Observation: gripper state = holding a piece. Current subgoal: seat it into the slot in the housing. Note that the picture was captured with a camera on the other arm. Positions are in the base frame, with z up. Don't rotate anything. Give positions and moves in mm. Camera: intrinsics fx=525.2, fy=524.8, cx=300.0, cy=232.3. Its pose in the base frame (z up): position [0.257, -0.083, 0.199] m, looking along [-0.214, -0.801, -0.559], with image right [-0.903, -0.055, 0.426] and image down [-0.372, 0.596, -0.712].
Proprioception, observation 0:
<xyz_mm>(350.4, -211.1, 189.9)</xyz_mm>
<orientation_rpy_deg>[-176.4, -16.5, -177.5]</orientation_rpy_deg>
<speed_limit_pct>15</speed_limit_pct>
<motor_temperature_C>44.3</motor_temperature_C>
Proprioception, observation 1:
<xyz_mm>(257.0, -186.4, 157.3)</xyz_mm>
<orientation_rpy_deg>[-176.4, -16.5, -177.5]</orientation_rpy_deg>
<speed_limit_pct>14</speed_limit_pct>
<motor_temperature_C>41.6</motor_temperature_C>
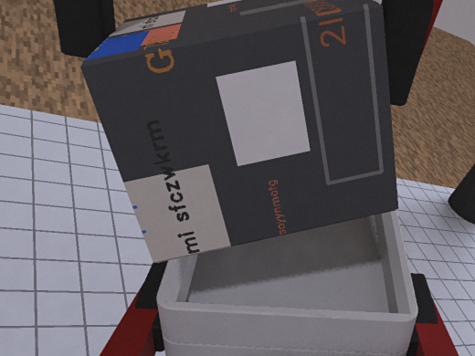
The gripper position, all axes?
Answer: (257.0, -186.4, 157.3)

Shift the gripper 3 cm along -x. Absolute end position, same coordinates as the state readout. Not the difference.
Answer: (227.0, -186.4, 157.3)

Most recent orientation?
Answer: [-176.4, -16.5, -177.5]

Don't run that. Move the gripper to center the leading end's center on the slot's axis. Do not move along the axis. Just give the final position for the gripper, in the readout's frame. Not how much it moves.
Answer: (251.3, -189.8, 159.7)
